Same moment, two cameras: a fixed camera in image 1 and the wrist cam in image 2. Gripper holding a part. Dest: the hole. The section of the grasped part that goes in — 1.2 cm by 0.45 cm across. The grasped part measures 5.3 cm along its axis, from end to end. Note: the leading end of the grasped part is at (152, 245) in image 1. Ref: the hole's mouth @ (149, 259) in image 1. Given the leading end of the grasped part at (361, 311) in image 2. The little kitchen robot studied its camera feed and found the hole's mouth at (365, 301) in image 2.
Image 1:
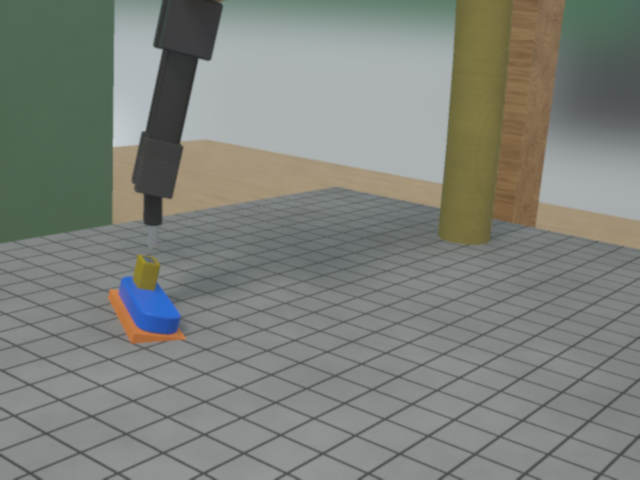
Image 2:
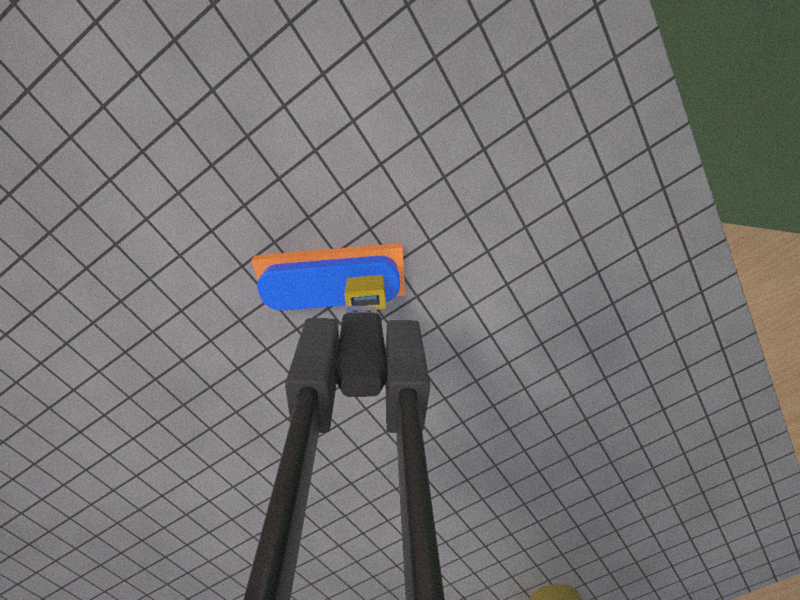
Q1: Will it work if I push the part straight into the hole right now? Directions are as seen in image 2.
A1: No. Swing the part's tail end 11.1 degrees away from the camera, pivoting on its tip. Roll it 7.4 degrees counterclockwise, as seen from its tail end. Move the part 1.2 mm right. Then push it straight in.

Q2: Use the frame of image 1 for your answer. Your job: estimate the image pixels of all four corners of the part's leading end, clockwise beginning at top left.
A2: (147, 243), (155, 243), (157, 248), (148, 248)

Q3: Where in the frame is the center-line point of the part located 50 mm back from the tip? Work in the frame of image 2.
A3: (361, 380)

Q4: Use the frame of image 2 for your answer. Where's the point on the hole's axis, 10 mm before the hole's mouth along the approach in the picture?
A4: (364, 313)

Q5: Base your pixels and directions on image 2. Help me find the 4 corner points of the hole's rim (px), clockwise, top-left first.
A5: (350, 297), (379, 294), (380, 304), (351, 307)

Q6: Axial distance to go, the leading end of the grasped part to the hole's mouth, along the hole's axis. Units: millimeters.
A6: 8.0 mm

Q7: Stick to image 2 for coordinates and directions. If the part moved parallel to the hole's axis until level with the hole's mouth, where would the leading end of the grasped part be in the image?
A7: (362, 300)

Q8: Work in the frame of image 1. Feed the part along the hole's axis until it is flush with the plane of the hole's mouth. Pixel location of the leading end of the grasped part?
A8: (149, 260)
